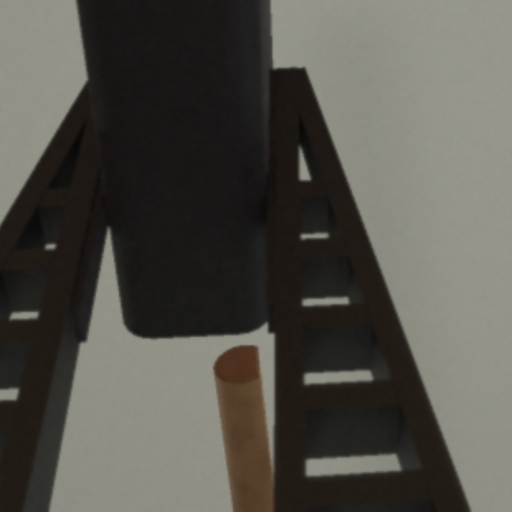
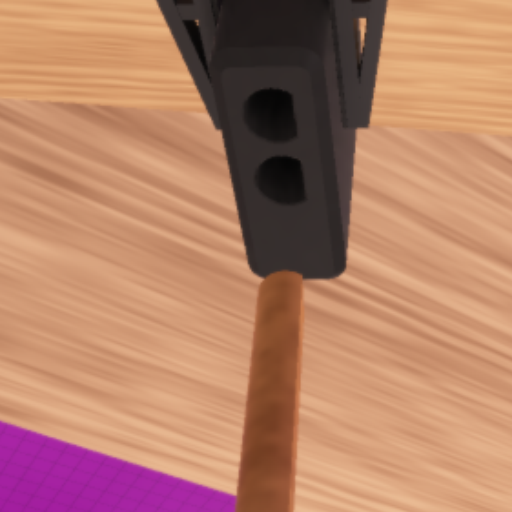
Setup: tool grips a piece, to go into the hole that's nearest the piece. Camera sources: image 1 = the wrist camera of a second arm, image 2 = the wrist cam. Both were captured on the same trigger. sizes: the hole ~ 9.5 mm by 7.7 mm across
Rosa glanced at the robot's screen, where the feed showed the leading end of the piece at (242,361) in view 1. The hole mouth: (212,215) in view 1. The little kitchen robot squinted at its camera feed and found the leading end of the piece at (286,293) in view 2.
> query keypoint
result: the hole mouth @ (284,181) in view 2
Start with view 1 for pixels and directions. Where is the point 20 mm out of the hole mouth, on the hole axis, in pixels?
(220,321)

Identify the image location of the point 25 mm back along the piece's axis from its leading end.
(258,493)

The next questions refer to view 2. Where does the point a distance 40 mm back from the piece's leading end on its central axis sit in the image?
(273,478)

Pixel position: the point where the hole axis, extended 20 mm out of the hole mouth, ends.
(273,267)

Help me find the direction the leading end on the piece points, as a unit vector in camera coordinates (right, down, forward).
[-0.05, -0.69, 0.72]

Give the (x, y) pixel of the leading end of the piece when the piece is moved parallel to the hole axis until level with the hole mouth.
(300,174)

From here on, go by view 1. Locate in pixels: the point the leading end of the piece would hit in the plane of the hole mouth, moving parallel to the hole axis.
(232,220)

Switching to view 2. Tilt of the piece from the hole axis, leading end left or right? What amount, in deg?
left, 1 degree

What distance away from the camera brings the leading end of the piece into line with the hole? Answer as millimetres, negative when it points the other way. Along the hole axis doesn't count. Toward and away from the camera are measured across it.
+1.8

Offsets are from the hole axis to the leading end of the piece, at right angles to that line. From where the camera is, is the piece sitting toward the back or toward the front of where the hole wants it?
front

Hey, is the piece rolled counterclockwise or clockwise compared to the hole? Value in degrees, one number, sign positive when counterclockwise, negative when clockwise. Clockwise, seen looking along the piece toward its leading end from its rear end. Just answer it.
-4

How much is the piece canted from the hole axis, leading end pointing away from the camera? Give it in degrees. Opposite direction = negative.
+11

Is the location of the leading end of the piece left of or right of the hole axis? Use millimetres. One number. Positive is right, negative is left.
+2.4

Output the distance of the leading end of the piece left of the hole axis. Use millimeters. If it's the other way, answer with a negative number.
-2.4
